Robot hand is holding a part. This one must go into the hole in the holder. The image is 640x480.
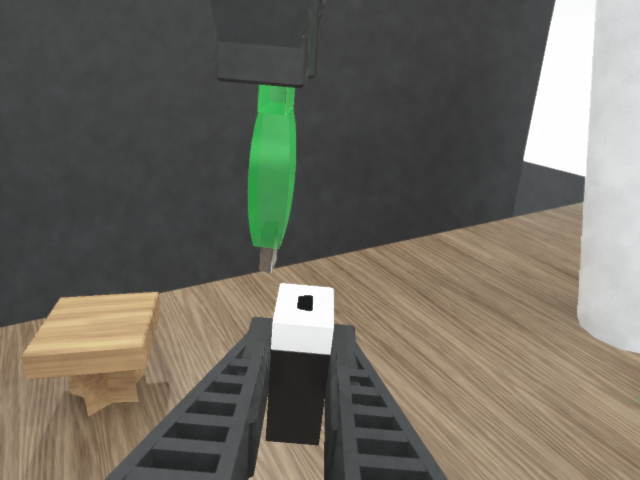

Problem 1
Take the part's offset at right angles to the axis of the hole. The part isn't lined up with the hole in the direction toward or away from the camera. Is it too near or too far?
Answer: Too far
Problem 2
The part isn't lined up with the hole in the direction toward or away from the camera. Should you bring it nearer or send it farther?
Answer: Nearer
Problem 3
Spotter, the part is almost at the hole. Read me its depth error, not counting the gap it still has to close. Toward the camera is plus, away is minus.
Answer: -1 mm
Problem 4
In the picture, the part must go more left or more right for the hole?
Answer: More right
